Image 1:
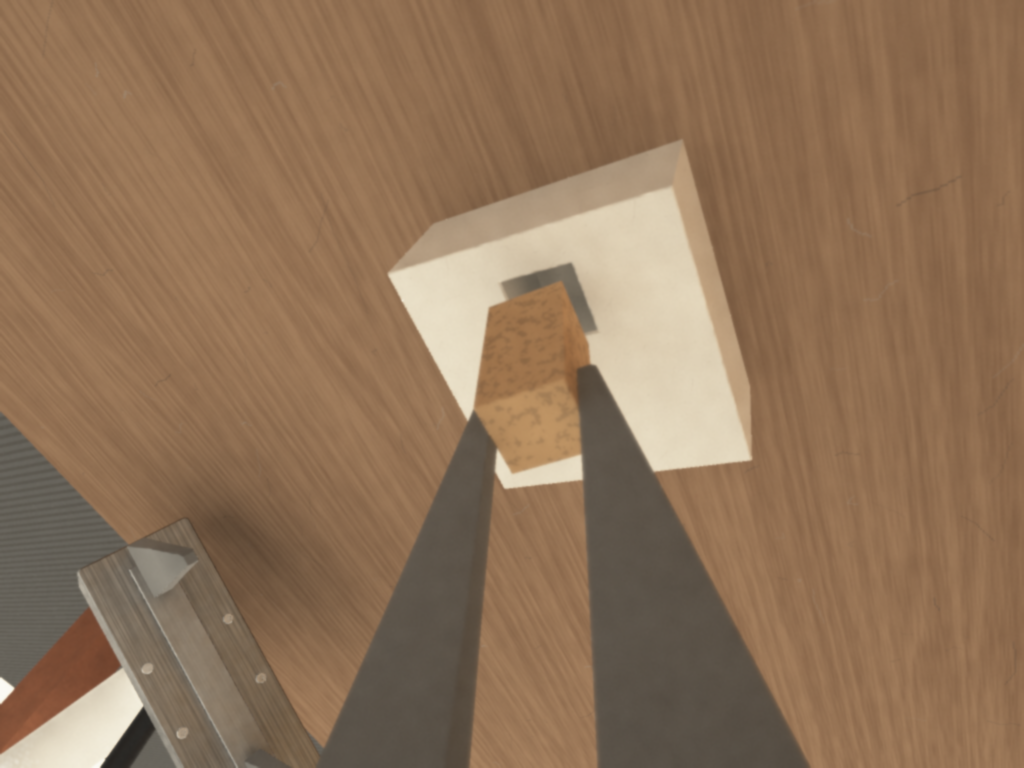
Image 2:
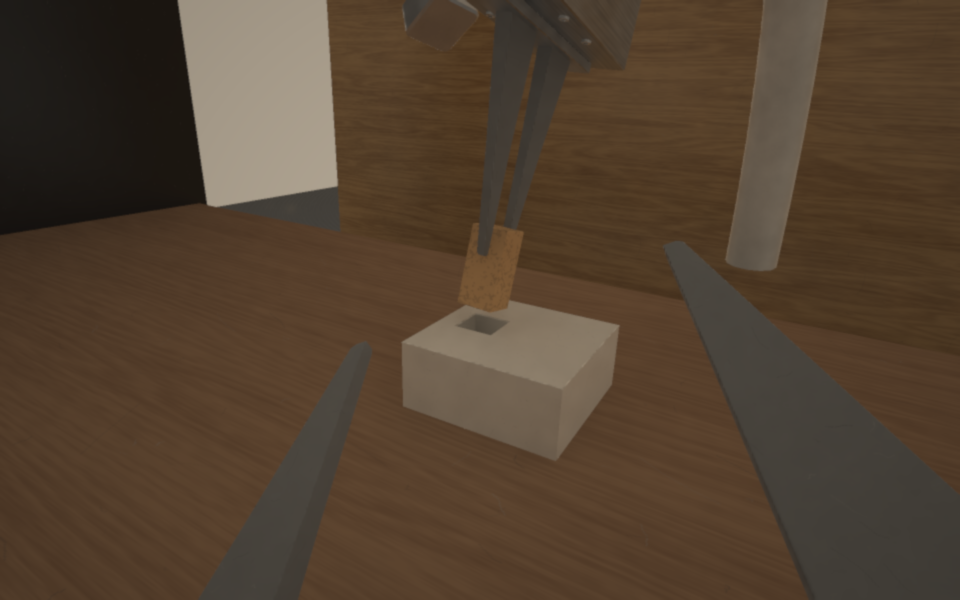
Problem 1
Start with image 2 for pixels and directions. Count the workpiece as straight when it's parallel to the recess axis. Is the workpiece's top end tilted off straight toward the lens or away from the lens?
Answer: Away from the lens, 9 degrees.

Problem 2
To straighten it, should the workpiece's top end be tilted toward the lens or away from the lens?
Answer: Toward the lens, 9 degrees.

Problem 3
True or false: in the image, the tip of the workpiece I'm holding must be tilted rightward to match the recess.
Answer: True
